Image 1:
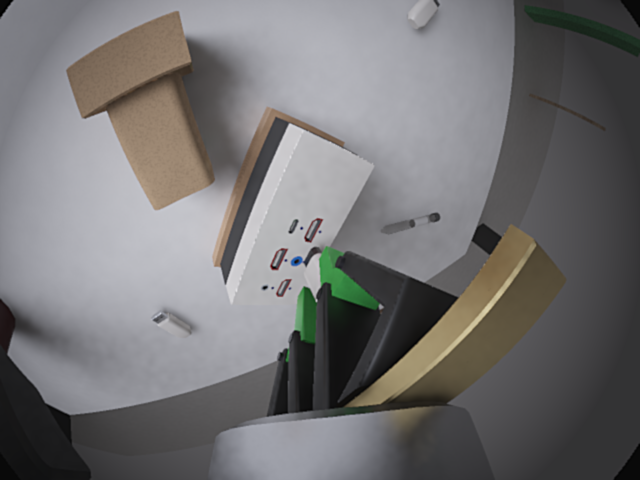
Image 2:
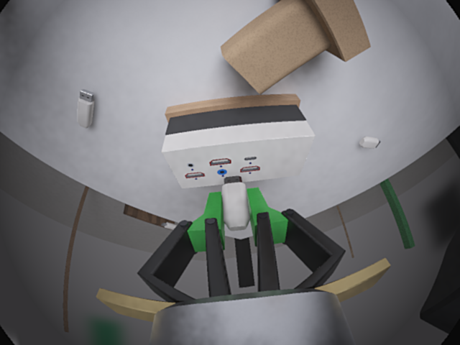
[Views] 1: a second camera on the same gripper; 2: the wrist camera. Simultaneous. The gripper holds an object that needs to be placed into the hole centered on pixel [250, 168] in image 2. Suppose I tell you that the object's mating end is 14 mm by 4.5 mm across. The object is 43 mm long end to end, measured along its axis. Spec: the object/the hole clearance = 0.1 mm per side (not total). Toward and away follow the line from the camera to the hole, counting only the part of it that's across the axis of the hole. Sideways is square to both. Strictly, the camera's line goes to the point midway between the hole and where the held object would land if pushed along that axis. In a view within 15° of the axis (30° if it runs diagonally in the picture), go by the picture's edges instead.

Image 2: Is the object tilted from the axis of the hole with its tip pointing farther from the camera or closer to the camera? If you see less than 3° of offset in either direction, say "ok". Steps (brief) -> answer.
If it were straight, the object would be seen about 56° from end-on
It's seen about 49° from end-on
Its back end leans 56 - 49 = 7° closer to the camera, so its tip points farther from the camera
So: Farther

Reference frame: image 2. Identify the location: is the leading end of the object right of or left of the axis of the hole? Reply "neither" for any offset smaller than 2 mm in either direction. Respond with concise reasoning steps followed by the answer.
Tip at (232, 177), hole at (250, 168)
Gap along the axis ≈ 4.0 mm
Pushed straight in, it lands at (232, 173)
Its miss has a component of 18.5 px left
Scale that way ≈ 1.26 px/mm
Offset = 18.5 / 1.26 = 14.7 mm
So: Left

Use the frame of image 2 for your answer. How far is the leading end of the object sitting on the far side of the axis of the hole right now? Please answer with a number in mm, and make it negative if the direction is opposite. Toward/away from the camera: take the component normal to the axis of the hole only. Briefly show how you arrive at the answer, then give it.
Image 2: tip at (232, 177), hole at (250, 168)
Image 1: tip at (310, 255), hole at (312, 230)
Let g be the gap along the axis, d the offset away from image 2's camera, and s the offset to the right in image 2
s ≈ -14.7 mm
In image 2 it looks 4.3 mm out along the axis: 0.81 g + 0.59 d + 0.04 s = 4.3
In image 1 it looks -10.4 mm across the axis (right is positive): 0.58 d + 0.82 s = -10.4
Solving: g = 4.0 mm, d = 2.9 mm
So: 2.9

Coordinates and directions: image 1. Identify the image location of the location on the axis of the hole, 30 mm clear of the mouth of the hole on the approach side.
(340, 264)

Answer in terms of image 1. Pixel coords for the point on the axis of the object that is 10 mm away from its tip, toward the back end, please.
(316, 266)

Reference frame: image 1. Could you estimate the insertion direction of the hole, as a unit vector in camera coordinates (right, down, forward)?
[-0.44, -0.55, 0.71]

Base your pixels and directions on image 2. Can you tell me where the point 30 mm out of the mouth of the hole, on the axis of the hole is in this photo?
(256, 203)

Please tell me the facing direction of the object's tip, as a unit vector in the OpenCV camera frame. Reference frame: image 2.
[-0.06, -0.72, 0.69]

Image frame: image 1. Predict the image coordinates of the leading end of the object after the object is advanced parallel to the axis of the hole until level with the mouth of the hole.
(307, 251)
